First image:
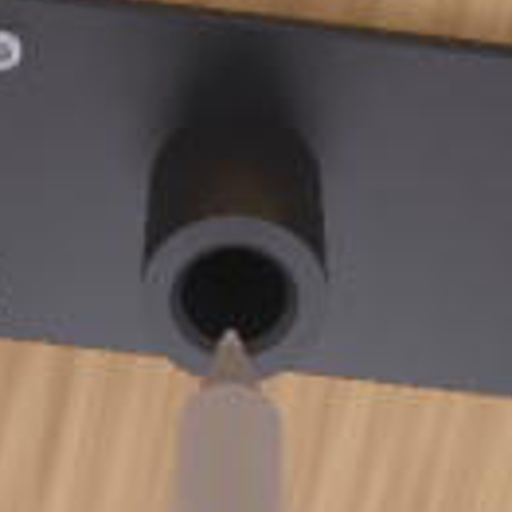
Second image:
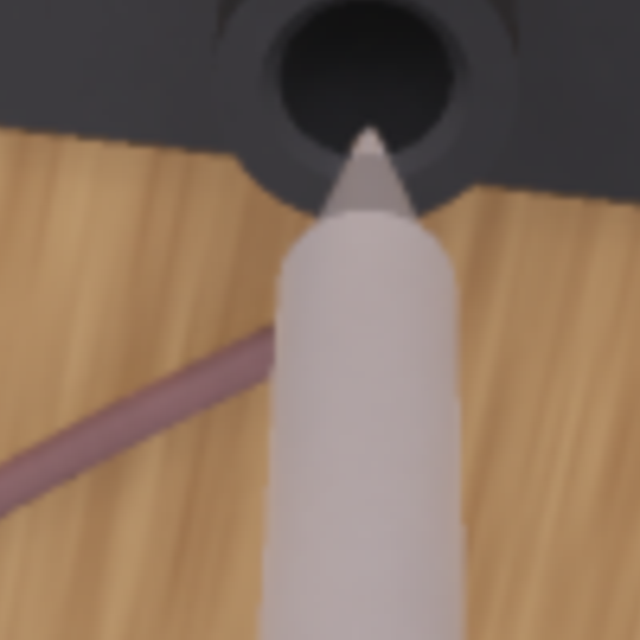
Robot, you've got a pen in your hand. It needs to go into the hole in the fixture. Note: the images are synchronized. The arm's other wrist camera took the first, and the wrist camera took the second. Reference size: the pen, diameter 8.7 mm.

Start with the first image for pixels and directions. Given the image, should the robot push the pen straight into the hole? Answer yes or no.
Yes. It's lined up and straight, so guide it straight in.
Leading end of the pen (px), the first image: (230, 334)
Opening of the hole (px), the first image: (234, 301)
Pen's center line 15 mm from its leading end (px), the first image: (229, 420)
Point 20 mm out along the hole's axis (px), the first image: (232, 413)
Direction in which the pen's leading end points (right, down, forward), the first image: [0.00, -0.35, 0.93]
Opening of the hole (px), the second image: (365, 87)
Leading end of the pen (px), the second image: (369, 139)
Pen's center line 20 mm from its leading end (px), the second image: (366, 322)
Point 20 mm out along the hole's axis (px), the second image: (361, 261)
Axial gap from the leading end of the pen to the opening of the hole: 6.3 mm
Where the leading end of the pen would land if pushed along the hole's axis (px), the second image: (370, 87)
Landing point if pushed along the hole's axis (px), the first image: (231, 301)

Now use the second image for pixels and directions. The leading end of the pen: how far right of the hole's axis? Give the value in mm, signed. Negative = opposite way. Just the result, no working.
0.2
